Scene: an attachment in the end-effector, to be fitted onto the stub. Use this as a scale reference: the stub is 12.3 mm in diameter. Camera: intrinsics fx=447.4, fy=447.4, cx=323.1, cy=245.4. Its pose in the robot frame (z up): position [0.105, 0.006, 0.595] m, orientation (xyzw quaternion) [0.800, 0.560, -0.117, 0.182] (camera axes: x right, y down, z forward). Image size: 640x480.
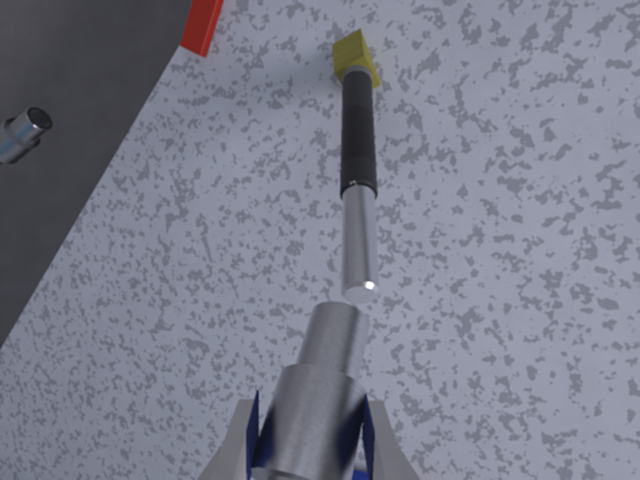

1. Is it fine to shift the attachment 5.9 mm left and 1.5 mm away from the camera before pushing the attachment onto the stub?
Not yet. That move goes the wrong way. Swing the attachment's rear end 12° right, pivoting on its leading end. Move the attachment 5.9 mm right and 1.5 mm away from the camera. Then slide it straight on.
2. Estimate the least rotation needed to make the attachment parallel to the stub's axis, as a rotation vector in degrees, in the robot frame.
[-7, 6, 7]
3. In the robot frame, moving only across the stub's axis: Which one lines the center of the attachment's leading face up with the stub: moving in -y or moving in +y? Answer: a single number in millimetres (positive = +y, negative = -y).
+4.4
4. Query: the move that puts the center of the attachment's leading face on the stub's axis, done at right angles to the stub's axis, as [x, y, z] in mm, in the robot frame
[3.0, 4.4, -2.9]
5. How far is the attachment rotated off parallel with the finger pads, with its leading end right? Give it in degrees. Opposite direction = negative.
+14
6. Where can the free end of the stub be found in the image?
(360, 295)
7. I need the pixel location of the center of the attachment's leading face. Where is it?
(341, 318)
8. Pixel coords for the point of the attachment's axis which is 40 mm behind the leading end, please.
(304, 456)
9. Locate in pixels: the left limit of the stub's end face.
(344, 295)
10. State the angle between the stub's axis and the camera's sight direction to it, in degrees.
57°
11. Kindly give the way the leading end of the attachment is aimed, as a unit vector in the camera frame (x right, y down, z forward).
[0.25, -0.74, 0.62]
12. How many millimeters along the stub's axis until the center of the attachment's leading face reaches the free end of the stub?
9.2 mm
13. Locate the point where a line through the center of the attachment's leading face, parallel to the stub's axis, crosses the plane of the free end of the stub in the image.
(341, 292)
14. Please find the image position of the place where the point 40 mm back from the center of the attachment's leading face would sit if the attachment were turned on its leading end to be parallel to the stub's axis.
(338, 461)
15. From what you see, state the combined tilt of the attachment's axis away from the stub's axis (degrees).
12°
